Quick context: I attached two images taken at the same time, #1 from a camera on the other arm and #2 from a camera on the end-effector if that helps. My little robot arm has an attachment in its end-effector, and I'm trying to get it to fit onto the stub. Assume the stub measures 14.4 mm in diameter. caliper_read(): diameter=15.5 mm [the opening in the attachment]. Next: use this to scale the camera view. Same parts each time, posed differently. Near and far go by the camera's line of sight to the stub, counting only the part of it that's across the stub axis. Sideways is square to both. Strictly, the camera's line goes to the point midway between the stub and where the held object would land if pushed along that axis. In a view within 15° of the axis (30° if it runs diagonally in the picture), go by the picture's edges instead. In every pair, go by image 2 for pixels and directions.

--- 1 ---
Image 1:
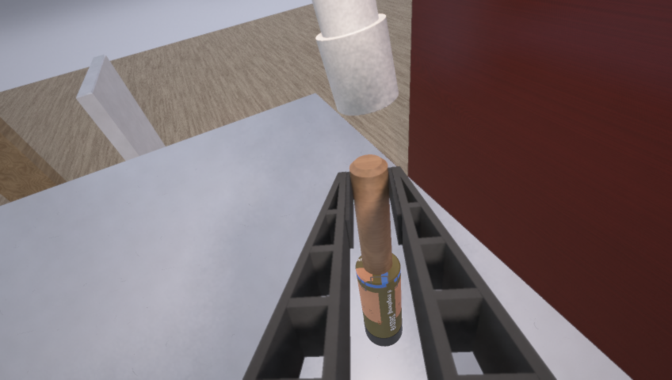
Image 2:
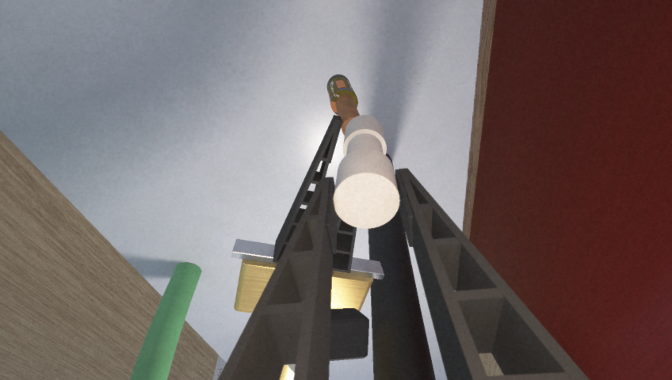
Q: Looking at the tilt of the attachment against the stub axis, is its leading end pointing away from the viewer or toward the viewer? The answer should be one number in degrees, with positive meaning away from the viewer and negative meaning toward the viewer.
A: 4
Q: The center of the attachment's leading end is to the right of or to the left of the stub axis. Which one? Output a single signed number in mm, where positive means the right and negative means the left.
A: 5
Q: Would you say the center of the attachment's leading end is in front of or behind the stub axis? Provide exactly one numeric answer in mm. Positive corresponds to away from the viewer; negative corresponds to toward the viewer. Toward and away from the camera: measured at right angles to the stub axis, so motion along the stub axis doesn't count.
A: -4
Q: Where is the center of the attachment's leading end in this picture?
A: (364, 133)
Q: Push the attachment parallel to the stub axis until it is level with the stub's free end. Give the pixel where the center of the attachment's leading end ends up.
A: (359, 121)
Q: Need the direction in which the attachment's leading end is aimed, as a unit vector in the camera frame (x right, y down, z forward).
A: [0.07, -0.51, 0.86]
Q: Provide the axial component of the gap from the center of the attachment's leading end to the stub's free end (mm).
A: 21

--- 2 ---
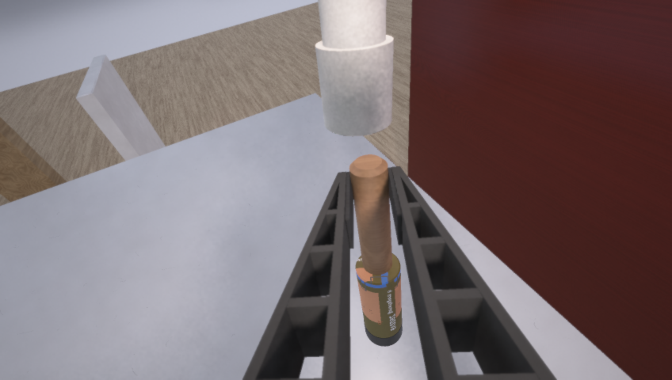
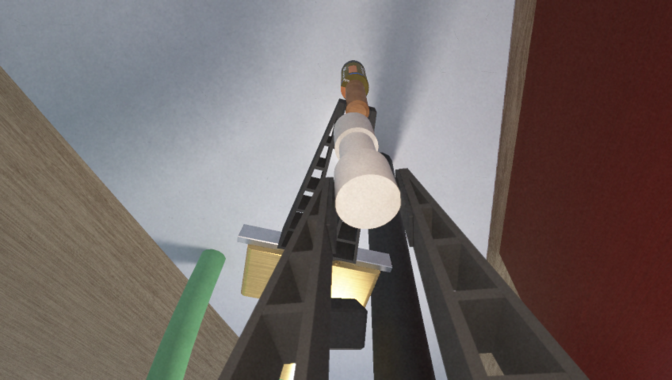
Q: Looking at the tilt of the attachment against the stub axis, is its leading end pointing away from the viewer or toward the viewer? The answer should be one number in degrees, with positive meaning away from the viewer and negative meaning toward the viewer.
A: 0
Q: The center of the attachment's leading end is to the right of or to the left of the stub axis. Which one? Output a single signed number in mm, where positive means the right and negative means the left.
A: -4
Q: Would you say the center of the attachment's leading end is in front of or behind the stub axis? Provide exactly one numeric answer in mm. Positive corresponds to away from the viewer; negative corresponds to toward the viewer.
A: 4
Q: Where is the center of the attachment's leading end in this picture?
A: (352, 130)
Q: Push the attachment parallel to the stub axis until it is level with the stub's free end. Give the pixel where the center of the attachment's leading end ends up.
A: (352, 119)
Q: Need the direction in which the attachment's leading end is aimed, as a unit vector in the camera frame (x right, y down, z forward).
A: [-0.03, -0.53, 0.84]
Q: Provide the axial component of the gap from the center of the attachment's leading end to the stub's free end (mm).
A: 19
